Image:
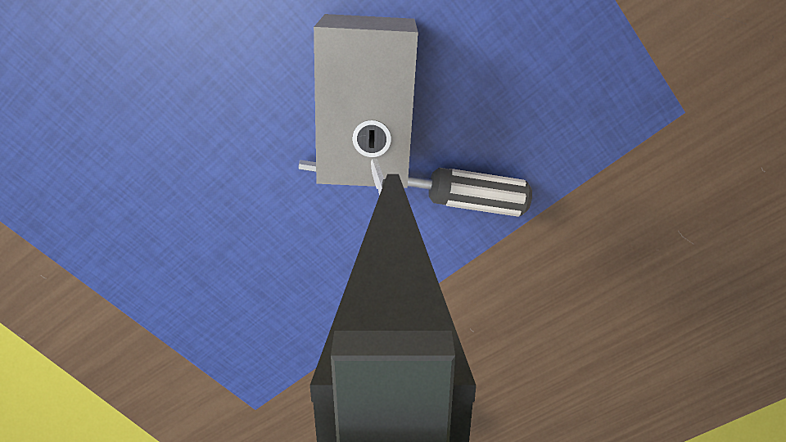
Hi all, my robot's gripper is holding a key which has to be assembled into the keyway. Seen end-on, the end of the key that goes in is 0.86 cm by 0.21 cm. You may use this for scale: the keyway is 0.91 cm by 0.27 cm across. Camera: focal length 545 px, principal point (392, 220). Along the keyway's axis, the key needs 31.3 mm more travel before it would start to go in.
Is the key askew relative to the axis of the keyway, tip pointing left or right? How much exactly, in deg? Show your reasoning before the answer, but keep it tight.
Tip at (373, 164)
20 mm back along its center line: (381, 186)
If it were straight, that would be at (371, 182)
The difference has a component of 9.7 px right
At about 2.44 px/mm, that's 9.7 / 2.44 = 4.0 mm
Its tail end leans asin(4.0 / 20) = 12° that way, so its tip points left
=> 12° left

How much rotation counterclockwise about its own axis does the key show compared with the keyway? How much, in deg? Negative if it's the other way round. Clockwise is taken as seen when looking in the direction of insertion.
3

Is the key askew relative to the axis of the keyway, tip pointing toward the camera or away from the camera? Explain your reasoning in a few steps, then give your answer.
Tip at (373, 164)
20 mm back along its center line: (381, 186)
If it were straight, that would be at (371, 182)
The difference has a component of 4.0 px away from the camera
At about 2.24 px/mm, that's 4.0 / 2.24 = 1.8 mm
Its tail end leans asin(1.8 / 20) = 5° that way, so its tip points toward the camera
=> Toward

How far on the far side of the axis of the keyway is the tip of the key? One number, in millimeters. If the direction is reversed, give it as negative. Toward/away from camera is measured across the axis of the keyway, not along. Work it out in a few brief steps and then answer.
Tip at (373, 164), keyway at (371, 139)
Gap along the axis ≈ 31.3 mm
Pushed straight in, it lands at (375, 140)
Its miss has a component of 0.8 px away from the camera
Scale that way ≈ 1.94 px/mm
Offset = 0.8 / 1.94 = 0.4 mm
=> 0.4
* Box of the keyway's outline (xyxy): [368, 130, 374, 148]
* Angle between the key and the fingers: 13°
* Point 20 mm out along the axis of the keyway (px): (370, 153)
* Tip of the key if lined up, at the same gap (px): (369, 162)
